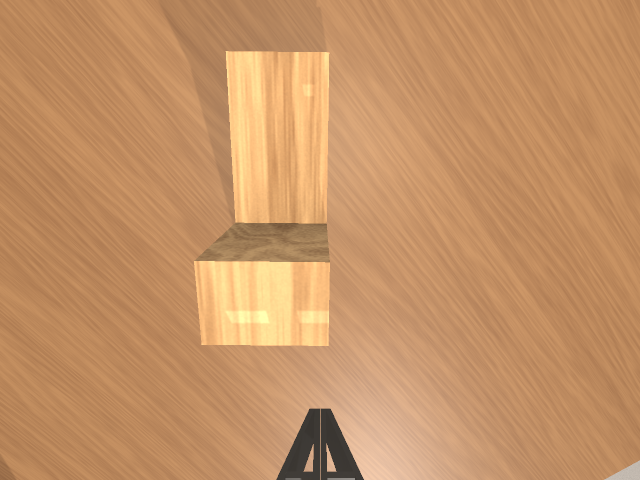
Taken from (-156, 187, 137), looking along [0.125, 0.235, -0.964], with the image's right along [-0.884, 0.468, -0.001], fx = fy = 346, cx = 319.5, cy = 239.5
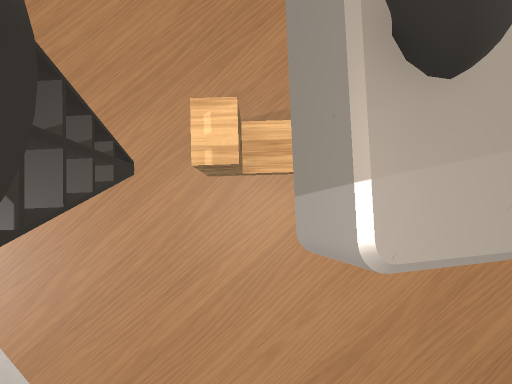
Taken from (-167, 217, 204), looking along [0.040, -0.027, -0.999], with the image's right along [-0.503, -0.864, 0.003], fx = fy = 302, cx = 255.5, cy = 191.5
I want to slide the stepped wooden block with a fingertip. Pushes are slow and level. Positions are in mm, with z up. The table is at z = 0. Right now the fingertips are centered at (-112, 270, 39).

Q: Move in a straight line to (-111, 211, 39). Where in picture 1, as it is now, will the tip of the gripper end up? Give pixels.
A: (226, 287)

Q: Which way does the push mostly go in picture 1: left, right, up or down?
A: up

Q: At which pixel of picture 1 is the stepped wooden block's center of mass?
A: (278, 222)

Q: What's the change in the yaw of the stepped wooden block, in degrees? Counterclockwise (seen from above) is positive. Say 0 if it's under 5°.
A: -12

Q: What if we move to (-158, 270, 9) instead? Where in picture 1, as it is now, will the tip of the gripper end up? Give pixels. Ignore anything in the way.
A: (417, 325)

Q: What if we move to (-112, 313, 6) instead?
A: (363, 437)

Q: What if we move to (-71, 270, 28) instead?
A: (227, 442)
